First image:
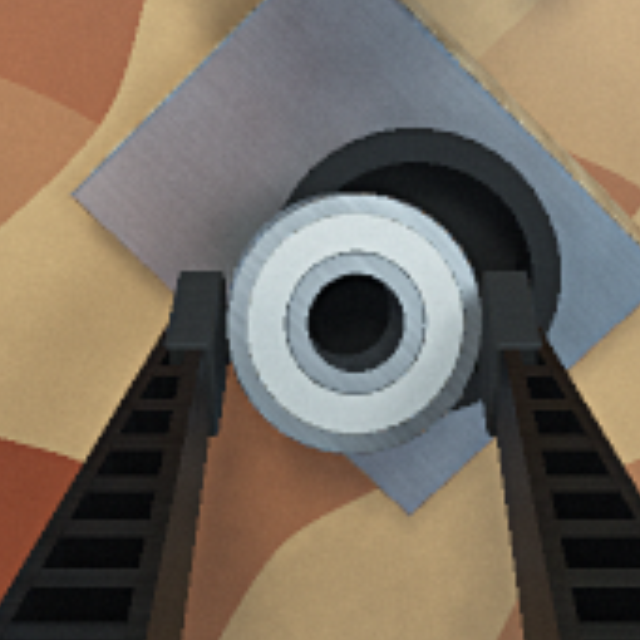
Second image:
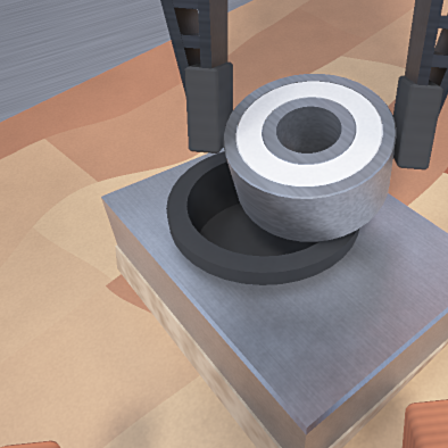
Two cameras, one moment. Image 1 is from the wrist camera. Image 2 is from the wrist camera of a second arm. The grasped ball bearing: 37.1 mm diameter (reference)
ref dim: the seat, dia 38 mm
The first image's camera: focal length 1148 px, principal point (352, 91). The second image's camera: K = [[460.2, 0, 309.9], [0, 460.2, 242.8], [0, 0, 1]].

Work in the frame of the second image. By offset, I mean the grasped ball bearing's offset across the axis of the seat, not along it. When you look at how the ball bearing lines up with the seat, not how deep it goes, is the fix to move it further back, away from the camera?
No
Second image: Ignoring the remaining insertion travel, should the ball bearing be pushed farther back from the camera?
No.
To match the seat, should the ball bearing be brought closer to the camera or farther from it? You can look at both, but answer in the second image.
Closer
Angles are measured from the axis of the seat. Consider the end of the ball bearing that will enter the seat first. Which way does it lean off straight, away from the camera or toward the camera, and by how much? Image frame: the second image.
Away from the camera, 13°
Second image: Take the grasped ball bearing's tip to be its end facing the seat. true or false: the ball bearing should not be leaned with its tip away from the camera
true
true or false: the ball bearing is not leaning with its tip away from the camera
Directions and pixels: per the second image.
false
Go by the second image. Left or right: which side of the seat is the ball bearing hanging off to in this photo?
right
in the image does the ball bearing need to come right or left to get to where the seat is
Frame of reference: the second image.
left
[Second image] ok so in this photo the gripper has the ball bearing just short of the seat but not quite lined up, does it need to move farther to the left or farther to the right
farther to the left
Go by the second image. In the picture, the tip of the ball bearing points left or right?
right
